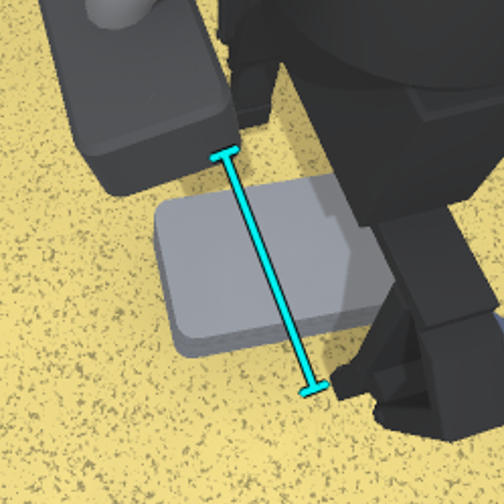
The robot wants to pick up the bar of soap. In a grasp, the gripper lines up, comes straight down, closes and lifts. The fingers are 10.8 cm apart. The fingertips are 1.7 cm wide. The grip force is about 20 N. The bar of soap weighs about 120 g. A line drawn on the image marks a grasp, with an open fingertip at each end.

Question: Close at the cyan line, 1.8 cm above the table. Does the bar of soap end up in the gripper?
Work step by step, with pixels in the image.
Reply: Open fingertips: (224, 153) and (314, 388)
Way in: clear.
The fingers overlap it by 1.0 cm from their tips.
Width at the pads: 6.1 cm
Once gripped, the pads press on it about 5° from head-on.
Weight: about 120 g
Center of mass: (271, 262), 0.4 cm horizontally from the middle of where it's gripped
The pads can hold that.
Answer: Yes.
